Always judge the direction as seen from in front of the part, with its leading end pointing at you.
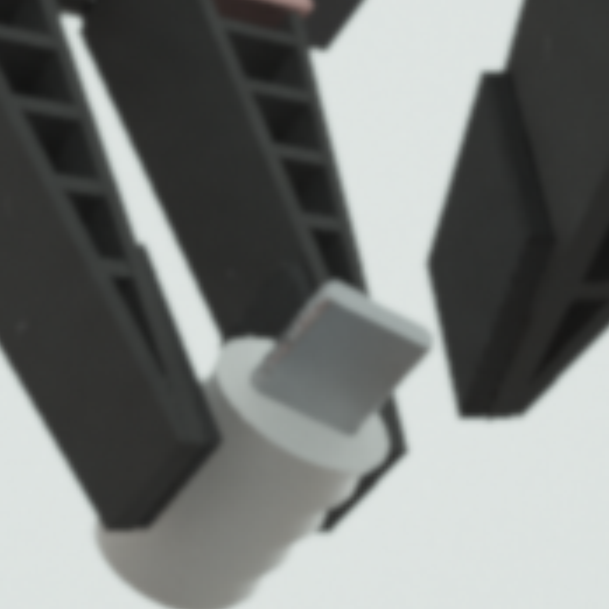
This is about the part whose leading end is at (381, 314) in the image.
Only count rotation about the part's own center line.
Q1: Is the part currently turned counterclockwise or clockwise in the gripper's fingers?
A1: Clockwise
